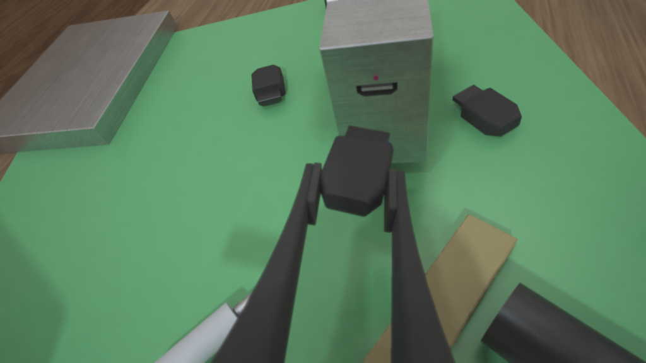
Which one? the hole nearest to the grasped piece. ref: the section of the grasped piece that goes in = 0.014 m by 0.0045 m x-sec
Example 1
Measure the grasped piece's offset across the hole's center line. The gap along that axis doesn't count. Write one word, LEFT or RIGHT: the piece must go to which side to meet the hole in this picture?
RIGHT
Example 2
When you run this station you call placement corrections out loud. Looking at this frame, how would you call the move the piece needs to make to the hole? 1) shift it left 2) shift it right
2
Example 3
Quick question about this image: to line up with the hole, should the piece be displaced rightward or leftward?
It should be displaced rightward.
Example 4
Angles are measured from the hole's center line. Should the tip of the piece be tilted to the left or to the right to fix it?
The tip should be tilted to the left.
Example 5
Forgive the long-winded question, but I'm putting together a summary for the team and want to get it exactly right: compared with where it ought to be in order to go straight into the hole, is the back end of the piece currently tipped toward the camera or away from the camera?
Toward
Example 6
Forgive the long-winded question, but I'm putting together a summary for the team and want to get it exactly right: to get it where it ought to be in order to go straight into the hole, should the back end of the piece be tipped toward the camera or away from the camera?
Away
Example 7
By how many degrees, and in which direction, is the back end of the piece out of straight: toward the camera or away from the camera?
6°, toward the camera
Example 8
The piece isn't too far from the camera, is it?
Yes, it is.
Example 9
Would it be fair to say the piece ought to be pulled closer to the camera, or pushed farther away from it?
pulled
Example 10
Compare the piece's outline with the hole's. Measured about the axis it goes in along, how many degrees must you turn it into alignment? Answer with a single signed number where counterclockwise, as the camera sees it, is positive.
+10 degrees
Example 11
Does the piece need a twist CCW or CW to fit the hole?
It needs a 10° twist CCW.
